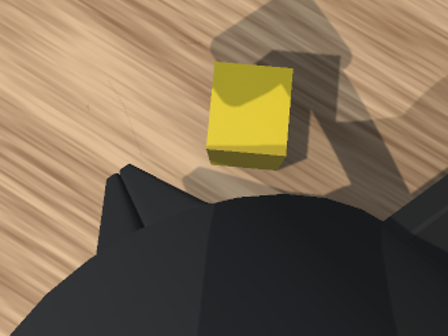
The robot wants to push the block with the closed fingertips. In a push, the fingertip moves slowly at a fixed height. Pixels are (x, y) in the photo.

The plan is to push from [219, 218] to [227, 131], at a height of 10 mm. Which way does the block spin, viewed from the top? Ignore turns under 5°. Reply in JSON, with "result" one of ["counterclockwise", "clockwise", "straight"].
{"result": "clockwise"}
